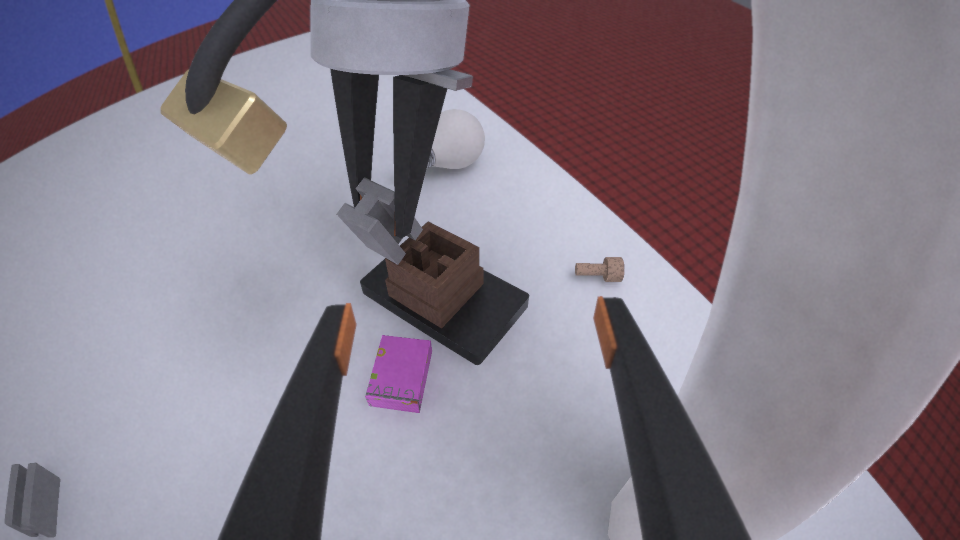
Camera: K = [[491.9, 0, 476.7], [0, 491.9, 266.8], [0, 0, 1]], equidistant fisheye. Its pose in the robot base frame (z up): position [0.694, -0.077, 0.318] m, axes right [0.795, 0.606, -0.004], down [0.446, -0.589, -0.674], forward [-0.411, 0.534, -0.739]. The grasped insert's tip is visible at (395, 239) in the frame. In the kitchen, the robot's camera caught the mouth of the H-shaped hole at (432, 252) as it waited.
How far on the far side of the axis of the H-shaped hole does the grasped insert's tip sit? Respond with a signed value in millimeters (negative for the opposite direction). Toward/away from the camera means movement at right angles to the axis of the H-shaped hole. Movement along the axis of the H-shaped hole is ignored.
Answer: 12
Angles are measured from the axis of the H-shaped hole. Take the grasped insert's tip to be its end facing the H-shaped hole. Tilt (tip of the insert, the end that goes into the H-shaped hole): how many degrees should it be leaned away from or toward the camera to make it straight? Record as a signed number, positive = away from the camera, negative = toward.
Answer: -15°
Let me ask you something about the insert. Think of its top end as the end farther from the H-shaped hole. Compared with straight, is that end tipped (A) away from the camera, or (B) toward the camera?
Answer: B
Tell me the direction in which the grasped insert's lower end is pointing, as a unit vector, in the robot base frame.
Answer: [0.01, 0.37, -0.93]
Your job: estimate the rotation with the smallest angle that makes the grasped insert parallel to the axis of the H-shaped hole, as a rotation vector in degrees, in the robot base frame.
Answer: [-22, 0, 0]
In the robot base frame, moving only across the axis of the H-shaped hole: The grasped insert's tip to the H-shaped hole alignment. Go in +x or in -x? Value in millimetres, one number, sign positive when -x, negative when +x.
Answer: -24
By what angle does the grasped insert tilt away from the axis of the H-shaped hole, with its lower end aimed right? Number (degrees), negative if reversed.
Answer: 16
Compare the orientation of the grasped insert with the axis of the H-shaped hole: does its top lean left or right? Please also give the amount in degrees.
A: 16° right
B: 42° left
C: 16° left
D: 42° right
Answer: C
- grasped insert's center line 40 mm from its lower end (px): (370, 208)
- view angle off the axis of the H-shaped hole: 44°
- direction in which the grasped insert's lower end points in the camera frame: [0.23, 0.41, 0.88]
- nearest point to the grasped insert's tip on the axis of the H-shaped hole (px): (431, 246)
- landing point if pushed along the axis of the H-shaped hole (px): (396, 244)
